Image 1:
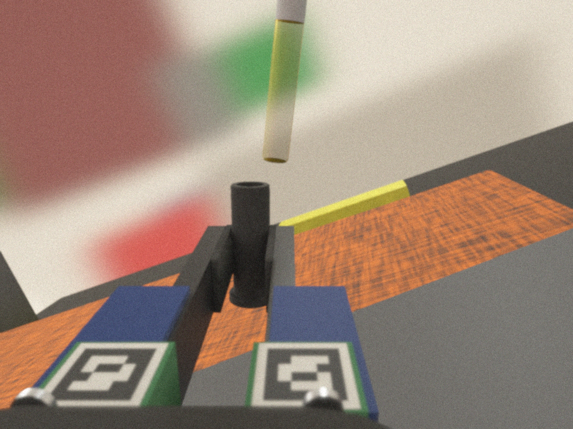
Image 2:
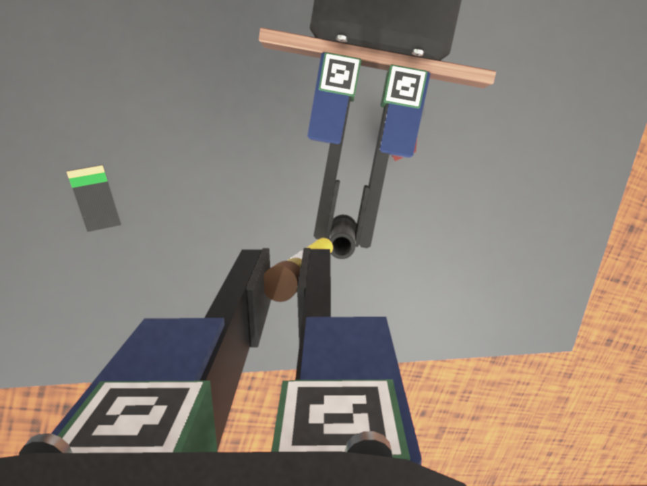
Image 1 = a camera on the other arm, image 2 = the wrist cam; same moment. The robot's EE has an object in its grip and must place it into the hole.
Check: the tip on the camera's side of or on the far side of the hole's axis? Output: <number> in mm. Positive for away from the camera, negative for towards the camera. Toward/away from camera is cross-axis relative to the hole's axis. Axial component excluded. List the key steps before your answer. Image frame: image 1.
Image 1: tip at [275, 160], hole at [250, 184]
Image 2: tip at [323, 246], hole at [341, 246]
Let g be the gap along the axis, d the offset away from image 1's camera, and s the offset to the right in image 1
s ≈ 8.0 mm
In image 1 it looks 7.5 mm out along the axis: 0.99 g + 0.17 d - 0.01 s = 7.5
In image 2 it looks 1.0 mm out along the axis: 0.24 g + 0.97 d - 0.04 s = 1.0
Solving: g = 7.8 mm, d = -0.6 mm
So: -0.6
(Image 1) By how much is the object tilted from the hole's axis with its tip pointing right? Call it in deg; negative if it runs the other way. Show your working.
Tip at [275, 160]
30 mm back along its center line: [285, 60]
If it were straight, that would be at [274, 60]
The difference has a component of 10.4 px right
At about 3.36 px/mm, that's 10.4 / 3.36 = 3.1 mm
Its rear end leans asin(3.1 / 30) = 6° that way, so its tip points left
So: -6
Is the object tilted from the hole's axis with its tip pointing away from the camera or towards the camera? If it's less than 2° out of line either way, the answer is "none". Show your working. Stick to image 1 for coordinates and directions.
If it were straight, the object would be seen about 84° from end-on
It's seen about 78° from end-on
Its rear end leans 84 - 78 = 6° towards the camera, so its tip points away from the camera
So: Away
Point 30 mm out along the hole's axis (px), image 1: [248, 87]
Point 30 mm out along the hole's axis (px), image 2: [340, 264]
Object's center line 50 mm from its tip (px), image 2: [302, 265]
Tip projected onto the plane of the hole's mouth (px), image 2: [324, 242]
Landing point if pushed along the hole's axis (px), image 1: [275, 184]
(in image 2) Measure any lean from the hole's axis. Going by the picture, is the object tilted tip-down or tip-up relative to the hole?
tip-down
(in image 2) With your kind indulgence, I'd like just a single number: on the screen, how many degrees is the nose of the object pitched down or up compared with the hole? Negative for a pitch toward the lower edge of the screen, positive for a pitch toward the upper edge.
-7°
